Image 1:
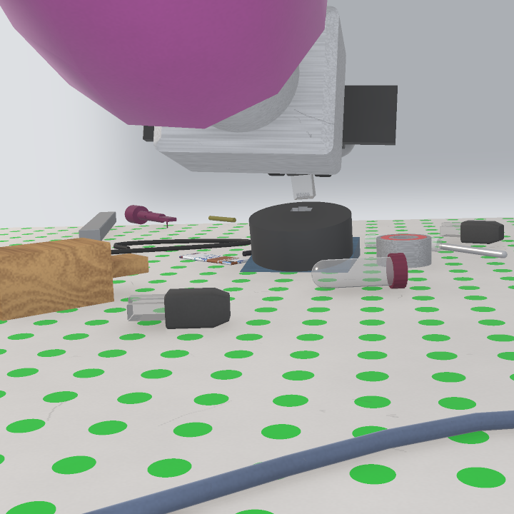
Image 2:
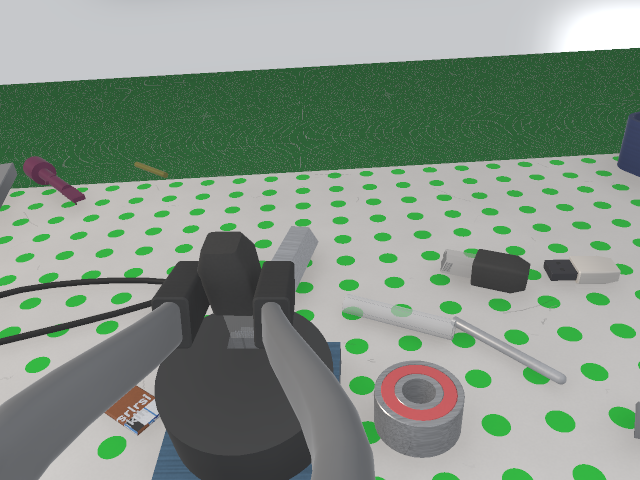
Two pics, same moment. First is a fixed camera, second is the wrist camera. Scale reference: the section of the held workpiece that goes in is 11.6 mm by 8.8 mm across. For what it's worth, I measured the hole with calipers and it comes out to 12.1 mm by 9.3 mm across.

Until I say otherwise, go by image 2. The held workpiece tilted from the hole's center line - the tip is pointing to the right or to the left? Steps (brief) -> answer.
Tip at (250, 330)
30 mm back along its center line: (229, 266)
If it were straight, that would be at (235, 266)
The difference has a component of 6.5 px to the left
At about 3.4 px/mm, that's 6.5 / 3.4 = 1.9 mm
Its rear end leans asin(1.9 / 30) = 4° that way, so its tip points to the right
Final answer: right
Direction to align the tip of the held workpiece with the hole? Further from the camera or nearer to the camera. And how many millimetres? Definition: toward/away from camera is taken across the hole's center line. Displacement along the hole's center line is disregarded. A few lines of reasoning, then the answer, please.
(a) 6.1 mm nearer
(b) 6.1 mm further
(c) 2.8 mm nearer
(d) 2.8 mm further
Image 2: tip at (250, 330), hole at (246, 340)
Image 1: tip at (304, 197), hole at (301, 209)
Let g be the gap along the axis, d the offset away from image 2's camera, and s the offset to the right in image 2
s ≈ 2.1 mm
In image 2 it looks 2.7 mm out along the axis: 0.64 g + 0.77 d - 0.01 s = 2.7
In image 1 it looks 6.6 mm out along the axis: 0.96 g + 0.27 d + 0.04 s = 6.6
Solving: g = 7.6 mm, d = -2.8 mm
Final answer: d
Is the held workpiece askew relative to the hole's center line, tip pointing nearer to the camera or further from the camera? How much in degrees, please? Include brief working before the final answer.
Tip at (250, 330)
30 mm back along its center line: (229, 266)
If it were straight, that would be at (235, 266)
The difference has a component of 1.6 px further from the camera
At about 2.26 px/mm, that's 1.6 / 2.26 = 0.7 mm
Its rear end leans asin(0.7 / 30) = 1° that way, so its tip points nearer to the camera
Final answer: nearer, 1 deg
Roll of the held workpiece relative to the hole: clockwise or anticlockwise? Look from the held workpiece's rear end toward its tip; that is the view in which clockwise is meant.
clockwise
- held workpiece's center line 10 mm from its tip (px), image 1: (302, 181)
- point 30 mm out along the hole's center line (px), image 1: (298, 159)
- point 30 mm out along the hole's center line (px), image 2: (231, 279)
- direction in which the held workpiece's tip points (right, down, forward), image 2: [0.13, 0.75, 0.65]
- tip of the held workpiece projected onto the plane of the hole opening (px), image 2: (253, 344)
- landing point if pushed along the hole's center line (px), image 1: (305, 210)
